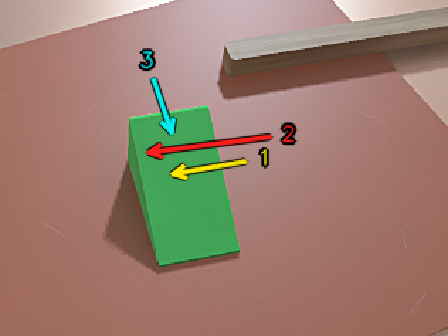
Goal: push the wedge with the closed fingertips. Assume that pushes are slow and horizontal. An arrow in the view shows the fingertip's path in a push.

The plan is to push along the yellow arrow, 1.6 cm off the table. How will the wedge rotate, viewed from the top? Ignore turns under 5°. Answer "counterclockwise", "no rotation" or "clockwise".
no rotation
